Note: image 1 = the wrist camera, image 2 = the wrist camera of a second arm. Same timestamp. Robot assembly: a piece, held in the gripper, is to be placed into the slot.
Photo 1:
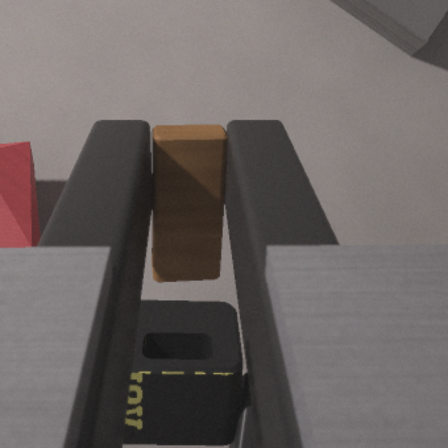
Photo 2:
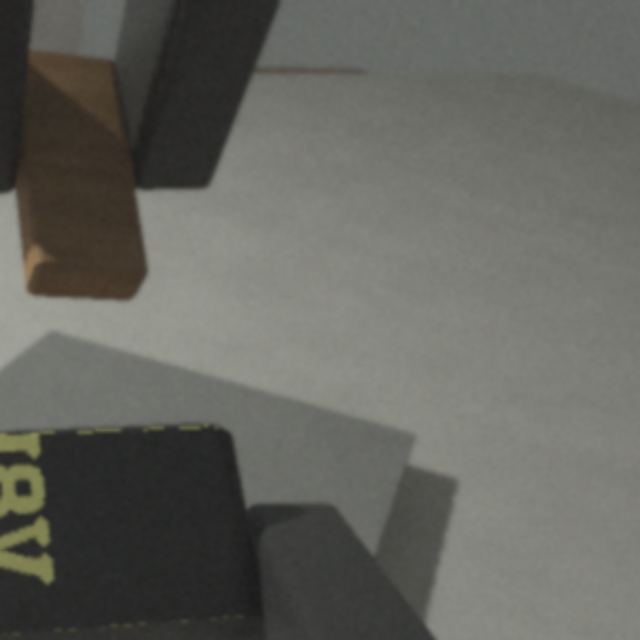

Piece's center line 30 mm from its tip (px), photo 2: [62, 99]
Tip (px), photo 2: [87, 285]
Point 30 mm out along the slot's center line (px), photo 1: [180, 240]
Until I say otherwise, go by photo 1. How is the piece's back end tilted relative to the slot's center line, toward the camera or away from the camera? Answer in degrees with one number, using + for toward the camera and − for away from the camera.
1
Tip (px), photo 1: [185, 273]
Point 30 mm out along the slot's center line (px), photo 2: [69, 250]
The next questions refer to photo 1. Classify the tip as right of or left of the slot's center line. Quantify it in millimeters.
Right, 1 mm
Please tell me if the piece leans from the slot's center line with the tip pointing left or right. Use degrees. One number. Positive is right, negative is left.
0
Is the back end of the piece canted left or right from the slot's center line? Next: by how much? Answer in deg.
0°
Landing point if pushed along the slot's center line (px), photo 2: [109, 445]
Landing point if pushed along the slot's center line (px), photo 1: [182, 352]
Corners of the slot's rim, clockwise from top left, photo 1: [144, 332], [211, 333], [213, 360], [141, 358]
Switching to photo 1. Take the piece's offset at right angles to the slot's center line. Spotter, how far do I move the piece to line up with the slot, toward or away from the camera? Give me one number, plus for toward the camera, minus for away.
-2 mm
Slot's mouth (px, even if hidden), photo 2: [96, 454]
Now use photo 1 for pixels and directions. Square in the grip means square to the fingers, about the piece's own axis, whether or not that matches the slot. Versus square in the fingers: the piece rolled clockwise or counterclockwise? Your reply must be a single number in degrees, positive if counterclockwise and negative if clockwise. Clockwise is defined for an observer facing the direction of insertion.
7
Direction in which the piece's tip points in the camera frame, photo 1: [-0.03, 0.92, 0.40]
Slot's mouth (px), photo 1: [177, 345]
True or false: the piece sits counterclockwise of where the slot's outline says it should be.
True.
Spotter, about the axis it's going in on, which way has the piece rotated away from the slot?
Counterclockwise
